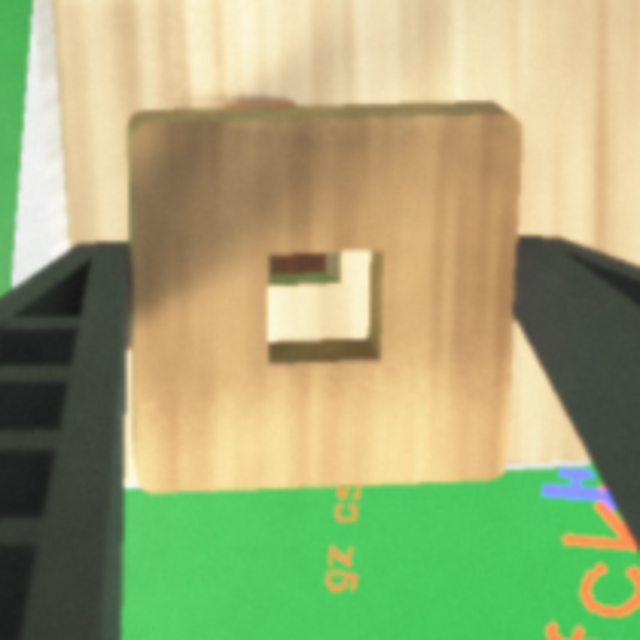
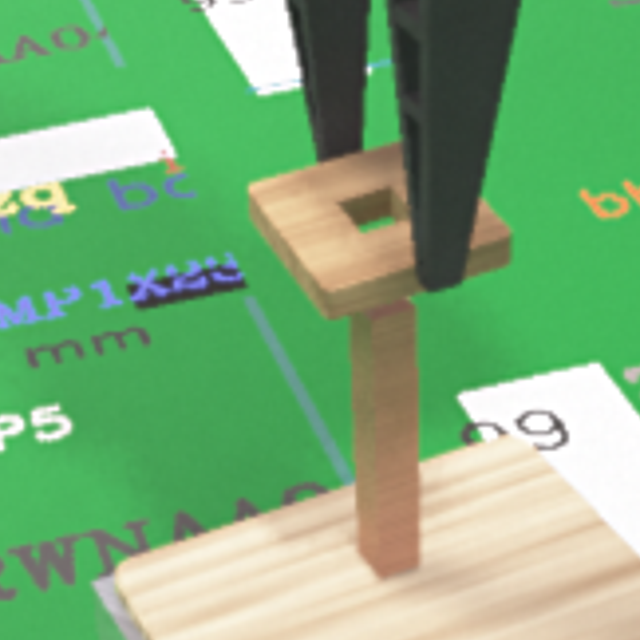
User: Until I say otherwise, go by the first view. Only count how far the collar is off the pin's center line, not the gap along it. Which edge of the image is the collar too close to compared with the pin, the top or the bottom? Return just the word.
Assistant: bottom
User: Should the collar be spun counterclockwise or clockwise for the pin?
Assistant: Counterclockwise
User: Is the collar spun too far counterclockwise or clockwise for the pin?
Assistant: Clockwise
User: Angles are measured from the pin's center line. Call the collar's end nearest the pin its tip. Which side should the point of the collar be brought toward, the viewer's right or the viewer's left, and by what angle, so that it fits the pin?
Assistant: The viewer's right, 3.9°
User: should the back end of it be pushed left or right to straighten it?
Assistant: left
